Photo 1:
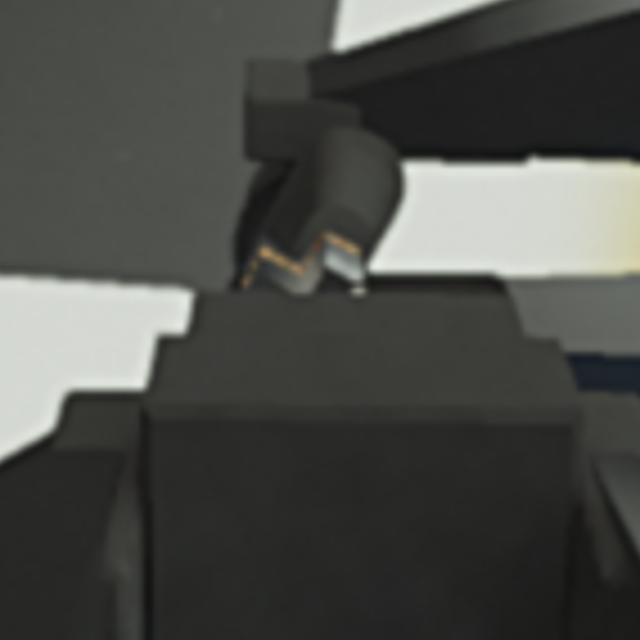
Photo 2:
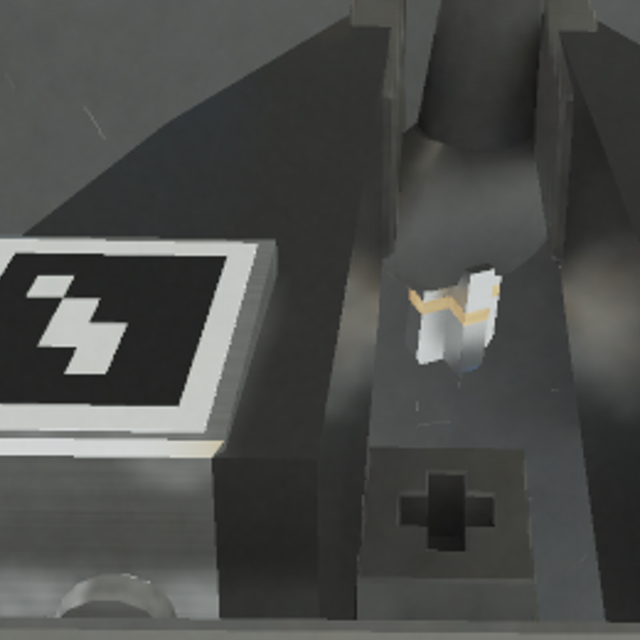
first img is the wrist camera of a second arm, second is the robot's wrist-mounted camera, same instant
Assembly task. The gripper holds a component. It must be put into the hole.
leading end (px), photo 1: x=313, y=323
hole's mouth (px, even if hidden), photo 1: x=349, y=439
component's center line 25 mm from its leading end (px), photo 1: x=302, y=256
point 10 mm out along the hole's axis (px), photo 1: x=346, y=388
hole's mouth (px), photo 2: x=446, y=508
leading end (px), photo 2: x=447, y=348
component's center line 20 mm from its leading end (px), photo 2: x=465, y=209
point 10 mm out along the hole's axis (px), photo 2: x=448, y=448
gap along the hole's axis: 23.6 mm
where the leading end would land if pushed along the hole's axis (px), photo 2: x=443, y=493
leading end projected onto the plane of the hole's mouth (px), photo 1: x=314, y=433

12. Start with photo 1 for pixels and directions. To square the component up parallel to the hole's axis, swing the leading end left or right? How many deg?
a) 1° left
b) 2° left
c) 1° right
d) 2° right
b

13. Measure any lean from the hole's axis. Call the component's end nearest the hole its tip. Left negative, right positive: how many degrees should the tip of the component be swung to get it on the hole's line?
-2°

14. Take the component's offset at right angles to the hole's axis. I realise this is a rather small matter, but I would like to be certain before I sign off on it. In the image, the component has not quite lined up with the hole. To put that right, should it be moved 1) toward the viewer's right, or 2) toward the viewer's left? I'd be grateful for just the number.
1

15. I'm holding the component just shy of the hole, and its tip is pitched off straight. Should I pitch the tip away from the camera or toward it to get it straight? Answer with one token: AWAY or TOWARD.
AWAY

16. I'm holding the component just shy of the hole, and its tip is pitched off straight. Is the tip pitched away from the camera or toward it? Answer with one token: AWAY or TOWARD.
TOWARD

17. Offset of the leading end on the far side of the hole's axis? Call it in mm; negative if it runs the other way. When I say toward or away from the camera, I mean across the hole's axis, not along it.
-0.6

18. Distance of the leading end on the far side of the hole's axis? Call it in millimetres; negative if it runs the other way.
-0.6

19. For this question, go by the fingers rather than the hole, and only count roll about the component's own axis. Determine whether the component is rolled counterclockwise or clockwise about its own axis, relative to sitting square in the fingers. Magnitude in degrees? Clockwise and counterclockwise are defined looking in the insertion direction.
29° counterclockwise

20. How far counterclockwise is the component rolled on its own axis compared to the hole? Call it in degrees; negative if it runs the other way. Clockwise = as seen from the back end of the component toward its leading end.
+29
